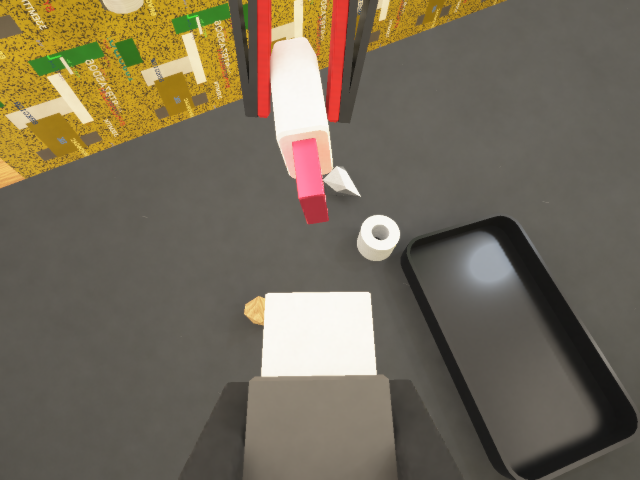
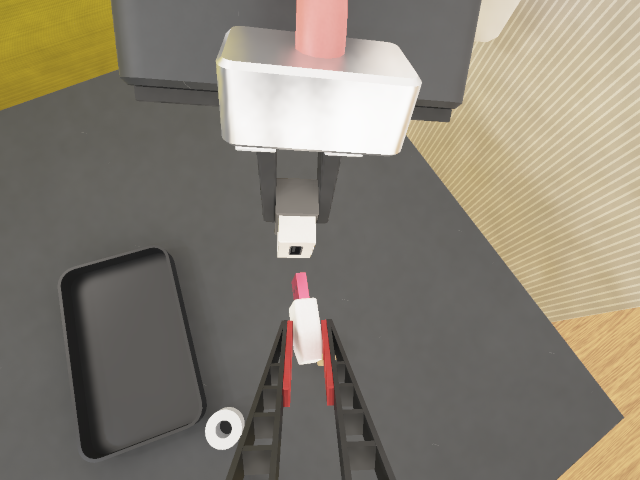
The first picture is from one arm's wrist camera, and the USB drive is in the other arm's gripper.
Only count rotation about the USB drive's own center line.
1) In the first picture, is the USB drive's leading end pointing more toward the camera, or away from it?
Toward
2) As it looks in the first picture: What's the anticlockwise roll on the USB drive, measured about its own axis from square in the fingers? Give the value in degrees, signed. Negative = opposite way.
11.5
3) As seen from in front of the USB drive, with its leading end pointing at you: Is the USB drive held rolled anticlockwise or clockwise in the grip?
Anticlockwise
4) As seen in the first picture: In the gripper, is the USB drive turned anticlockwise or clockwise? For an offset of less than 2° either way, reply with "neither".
Anticlockwise
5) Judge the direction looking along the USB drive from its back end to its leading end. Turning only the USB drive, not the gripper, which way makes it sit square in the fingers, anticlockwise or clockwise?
Anticlockwise
